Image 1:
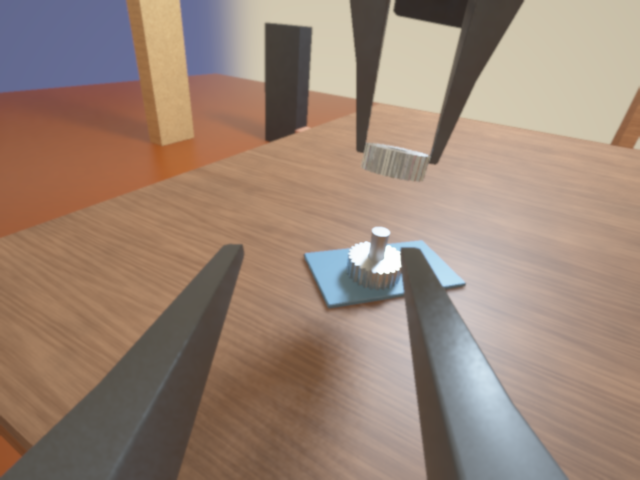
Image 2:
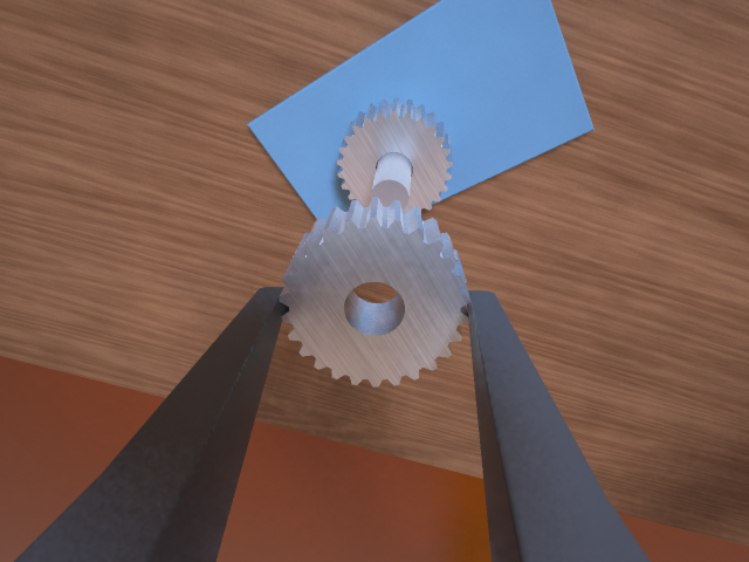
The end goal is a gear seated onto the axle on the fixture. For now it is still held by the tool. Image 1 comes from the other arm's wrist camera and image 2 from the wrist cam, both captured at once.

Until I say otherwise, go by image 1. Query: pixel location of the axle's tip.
(380, 231)
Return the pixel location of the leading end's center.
(391, 173)
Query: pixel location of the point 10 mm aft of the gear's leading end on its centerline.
(396, 157)
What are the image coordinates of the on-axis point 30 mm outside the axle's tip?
(388, 191)
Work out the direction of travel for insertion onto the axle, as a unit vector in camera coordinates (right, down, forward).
[-0.08, 0.85, 0.51]
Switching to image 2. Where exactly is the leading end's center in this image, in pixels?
(376, 279)
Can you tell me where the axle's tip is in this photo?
(389, 197)
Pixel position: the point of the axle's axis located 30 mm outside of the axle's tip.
(381, 251)
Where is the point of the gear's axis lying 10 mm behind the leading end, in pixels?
(375, 298)
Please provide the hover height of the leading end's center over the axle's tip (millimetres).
42.3 mm
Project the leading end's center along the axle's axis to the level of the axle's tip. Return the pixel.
(389, 197)
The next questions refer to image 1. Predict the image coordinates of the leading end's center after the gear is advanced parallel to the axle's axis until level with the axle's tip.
(380, 231)
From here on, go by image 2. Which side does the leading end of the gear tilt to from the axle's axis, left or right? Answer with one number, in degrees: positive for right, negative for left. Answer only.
-2
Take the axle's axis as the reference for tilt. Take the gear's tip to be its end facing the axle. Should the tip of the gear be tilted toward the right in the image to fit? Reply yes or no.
yes
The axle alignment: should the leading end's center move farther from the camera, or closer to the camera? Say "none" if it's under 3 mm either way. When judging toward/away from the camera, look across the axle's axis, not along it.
none
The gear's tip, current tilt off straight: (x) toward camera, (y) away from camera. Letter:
y
